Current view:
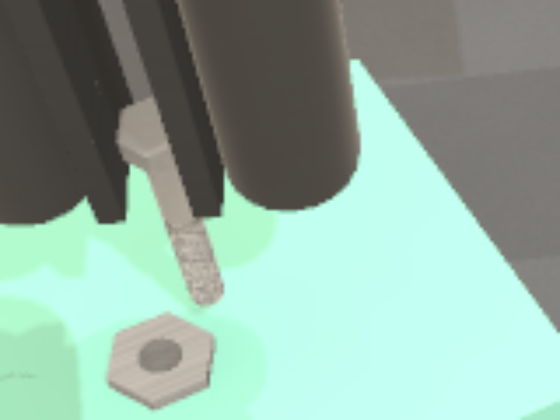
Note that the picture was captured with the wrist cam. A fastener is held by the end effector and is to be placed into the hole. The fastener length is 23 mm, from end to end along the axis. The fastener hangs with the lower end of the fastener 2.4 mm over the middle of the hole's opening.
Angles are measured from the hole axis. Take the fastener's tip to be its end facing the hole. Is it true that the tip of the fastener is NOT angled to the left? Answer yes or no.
yes

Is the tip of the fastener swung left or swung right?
It's swung right.

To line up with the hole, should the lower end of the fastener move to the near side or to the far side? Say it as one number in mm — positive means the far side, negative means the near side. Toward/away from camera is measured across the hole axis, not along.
-3.4

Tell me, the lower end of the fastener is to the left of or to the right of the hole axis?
Right

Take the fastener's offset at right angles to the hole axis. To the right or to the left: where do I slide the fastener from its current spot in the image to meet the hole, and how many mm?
To the left, 5.1 mm

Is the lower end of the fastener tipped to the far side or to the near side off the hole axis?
Far side

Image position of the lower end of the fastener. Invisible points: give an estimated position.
[207, 291]

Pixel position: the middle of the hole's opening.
[160, 355]

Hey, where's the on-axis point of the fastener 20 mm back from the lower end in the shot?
[159, 149]

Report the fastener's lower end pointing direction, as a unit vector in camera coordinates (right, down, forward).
[0.05, 0.41, 0.91]

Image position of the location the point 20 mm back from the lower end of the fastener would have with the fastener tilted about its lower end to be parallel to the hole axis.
[164, 111]

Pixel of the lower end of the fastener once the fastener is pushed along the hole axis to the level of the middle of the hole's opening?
[212, 310]

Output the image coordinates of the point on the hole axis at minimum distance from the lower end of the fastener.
[154, 337]
